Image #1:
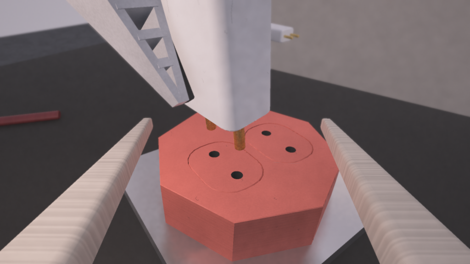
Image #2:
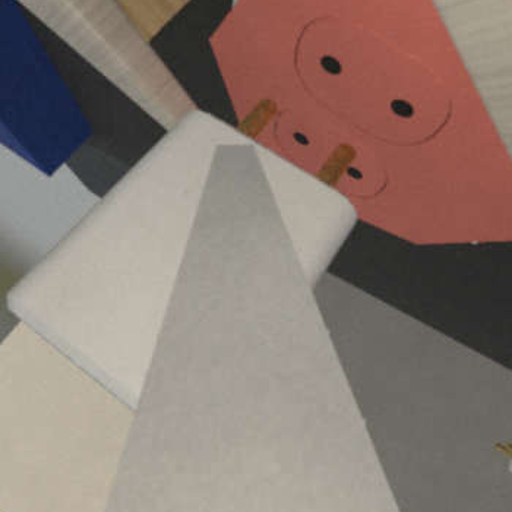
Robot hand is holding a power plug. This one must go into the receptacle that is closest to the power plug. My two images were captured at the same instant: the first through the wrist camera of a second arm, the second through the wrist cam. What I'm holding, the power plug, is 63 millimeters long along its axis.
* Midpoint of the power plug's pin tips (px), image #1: [225, 137]
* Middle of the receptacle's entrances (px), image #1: [225, 164]
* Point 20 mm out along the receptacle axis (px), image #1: [226, 129]
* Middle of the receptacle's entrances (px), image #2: [366, 86]
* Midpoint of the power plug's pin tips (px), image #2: [308, 127]
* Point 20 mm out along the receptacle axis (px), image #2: [320, 148]
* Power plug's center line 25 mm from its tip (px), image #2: [241, 210]
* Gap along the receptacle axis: 19.4 mm
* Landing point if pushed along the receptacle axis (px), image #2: [353, 66]
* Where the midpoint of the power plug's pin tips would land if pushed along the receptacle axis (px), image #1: [224, 172]
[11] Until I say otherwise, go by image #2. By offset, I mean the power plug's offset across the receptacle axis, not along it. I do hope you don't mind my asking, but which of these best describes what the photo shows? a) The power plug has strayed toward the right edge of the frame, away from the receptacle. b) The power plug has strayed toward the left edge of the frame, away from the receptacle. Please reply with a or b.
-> b
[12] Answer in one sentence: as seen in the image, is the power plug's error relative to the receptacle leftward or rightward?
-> Its error is leftward.
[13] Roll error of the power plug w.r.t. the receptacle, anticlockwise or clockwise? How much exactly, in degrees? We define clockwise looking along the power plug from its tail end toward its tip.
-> 4.1° anticlockwise
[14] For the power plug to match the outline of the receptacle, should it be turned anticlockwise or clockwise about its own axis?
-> Clockwise
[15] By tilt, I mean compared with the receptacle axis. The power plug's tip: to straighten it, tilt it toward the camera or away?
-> Toward, by 7.9°.
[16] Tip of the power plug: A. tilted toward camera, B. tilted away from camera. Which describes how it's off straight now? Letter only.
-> B
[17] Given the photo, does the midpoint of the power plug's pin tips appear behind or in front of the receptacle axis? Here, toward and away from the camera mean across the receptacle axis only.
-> In front
